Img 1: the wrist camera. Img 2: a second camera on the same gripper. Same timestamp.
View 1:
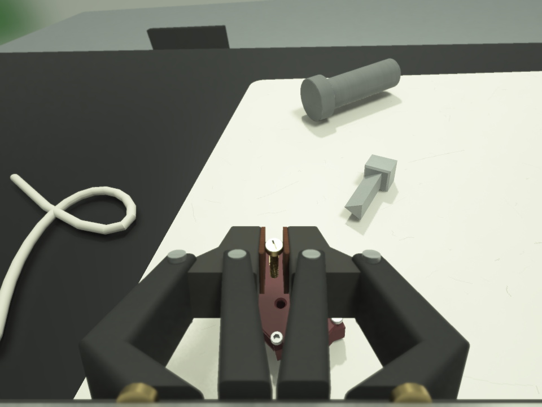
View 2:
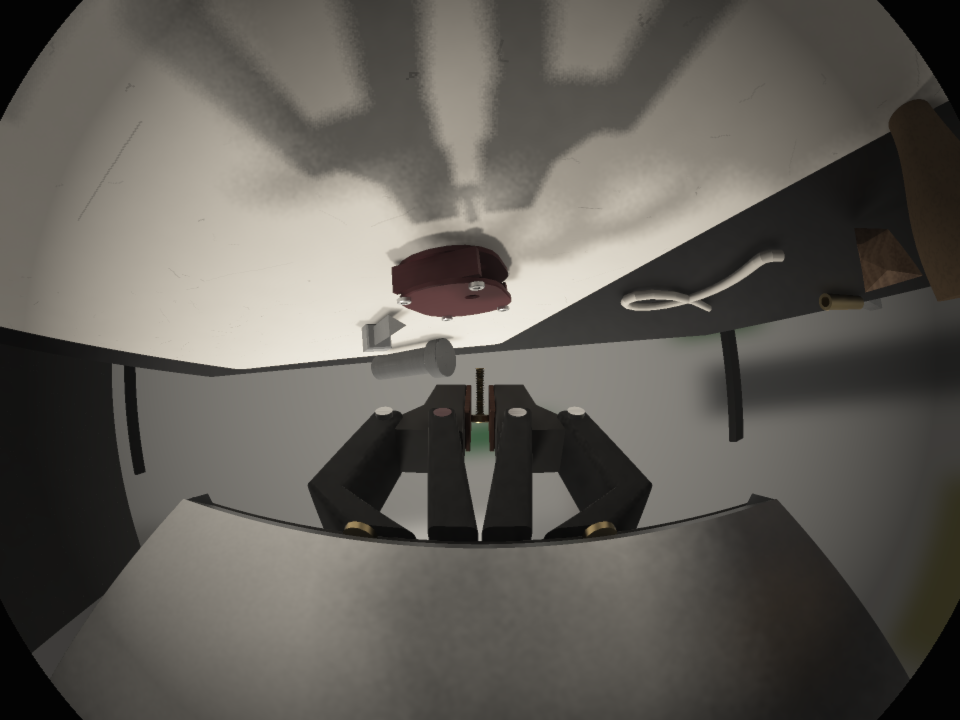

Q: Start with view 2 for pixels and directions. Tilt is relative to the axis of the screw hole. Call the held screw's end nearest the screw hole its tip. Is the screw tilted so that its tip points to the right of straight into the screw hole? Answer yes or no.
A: yes
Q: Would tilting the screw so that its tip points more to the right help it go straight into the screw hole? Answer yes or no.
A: no
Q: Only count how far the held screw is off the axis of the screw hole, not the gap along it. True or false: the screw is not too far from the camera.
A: True
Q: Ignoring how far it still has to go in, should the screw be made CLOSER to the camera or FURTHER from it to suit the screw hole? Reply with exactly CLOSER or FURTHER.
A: FURTHER
